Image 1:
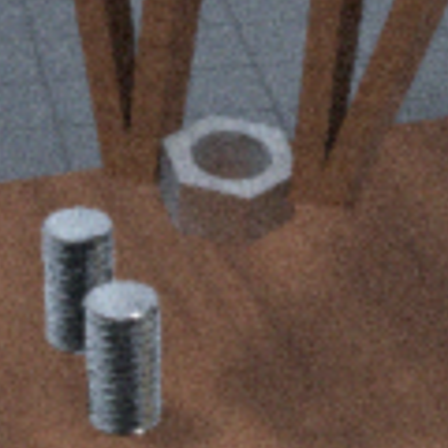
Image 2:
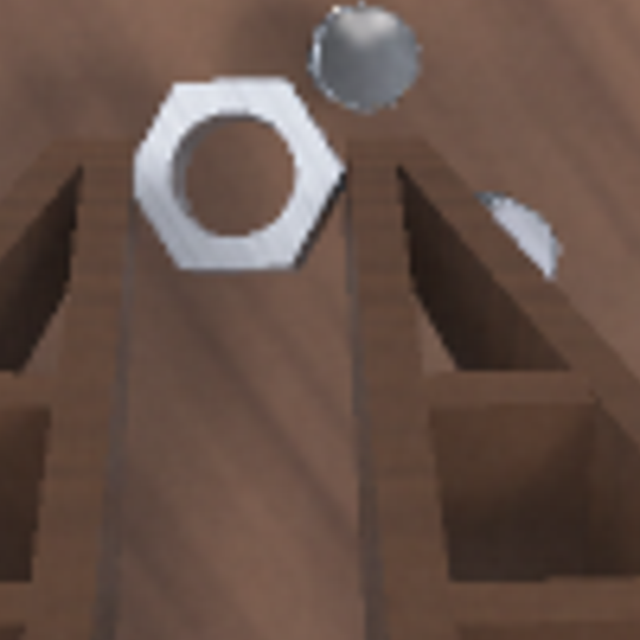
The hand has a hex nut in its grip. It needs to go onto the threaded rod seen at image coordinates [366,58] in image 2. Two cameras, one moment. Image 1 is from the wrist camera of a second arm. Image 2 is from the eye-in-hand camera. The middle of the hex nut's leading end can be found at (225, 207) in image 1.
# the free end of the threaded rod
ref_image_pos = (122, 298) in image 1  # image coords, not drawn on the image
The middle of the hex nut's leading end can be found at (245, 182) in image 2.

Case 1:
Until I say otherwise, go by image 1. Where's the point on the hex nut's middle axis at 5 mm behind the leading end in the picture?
(231, 156)
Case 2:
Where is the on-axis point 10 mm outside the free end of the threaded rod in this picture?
(119, 185)
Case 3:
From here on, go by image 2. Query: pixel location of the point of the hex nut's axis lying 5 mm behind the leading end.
(232, 174)
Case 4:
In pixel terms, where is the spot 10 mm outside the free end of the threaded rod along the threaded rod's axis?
(375, 59)
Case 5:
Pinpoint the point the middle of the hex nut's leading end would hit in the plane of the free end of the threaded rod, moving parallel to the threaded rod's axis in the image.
(245, 177)
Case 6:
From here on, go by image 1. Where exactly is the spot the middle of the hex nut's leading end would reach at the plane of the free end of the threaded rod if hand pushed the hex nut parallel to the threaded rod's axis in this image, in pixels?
(225, 270)
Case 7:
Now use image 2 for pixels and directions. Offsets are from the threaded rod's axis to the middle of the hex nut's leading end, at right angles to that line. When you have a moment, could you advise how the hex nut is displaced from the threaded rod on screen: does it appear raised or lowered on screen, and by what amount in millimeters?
Lowered, 6.5 mm
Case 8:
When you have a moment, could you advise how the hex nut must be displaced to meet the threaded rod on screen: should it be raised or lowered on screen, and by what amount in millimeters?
Raised, 6.5 mm
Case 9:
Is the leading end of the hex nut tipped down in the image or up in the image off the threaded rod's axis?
down
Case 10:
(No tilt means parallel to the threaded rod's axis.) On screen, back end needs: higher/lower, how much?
Lower, 8°
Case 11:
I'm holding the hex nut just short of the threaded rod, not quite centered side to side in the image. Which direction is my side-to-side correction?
Rightward.
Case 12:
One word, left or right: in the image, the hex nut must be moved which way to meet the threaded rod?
right
